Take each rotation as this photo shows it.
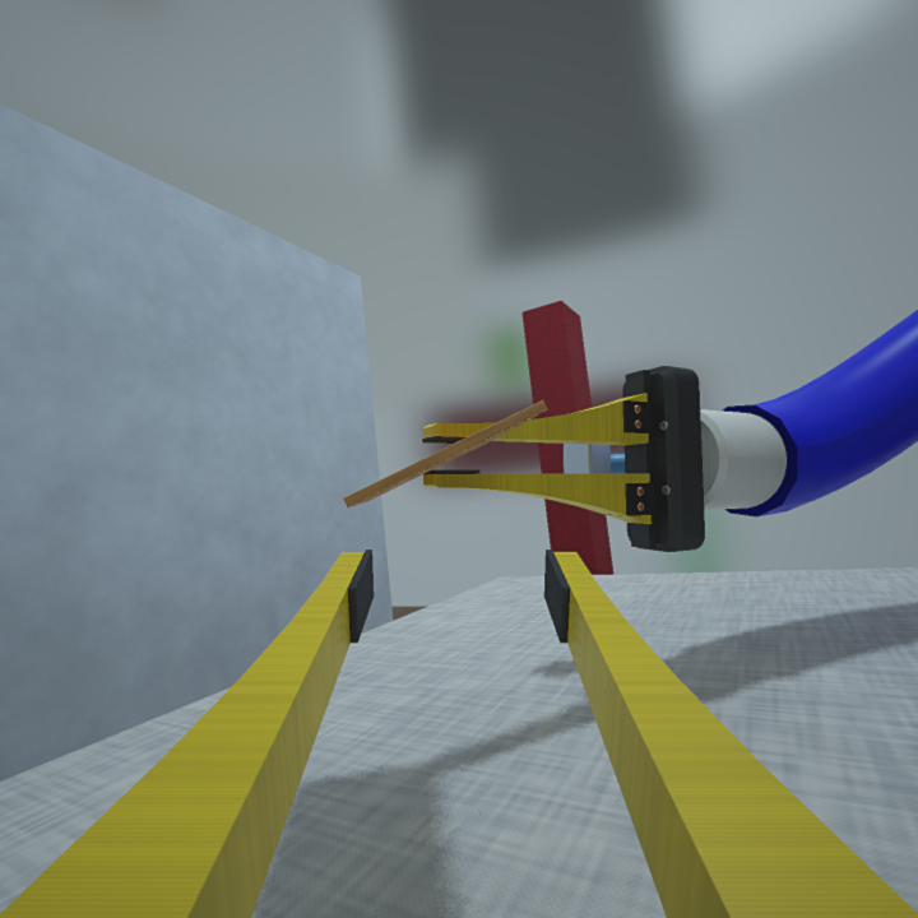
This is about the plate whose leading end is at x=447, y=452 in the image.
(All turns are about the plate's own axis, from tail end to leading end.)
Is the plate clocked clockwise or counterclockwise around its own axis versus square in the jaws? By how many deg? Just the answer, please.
Counterclockwise, 26°

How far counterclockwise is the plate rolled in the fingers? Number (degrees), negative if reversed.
26
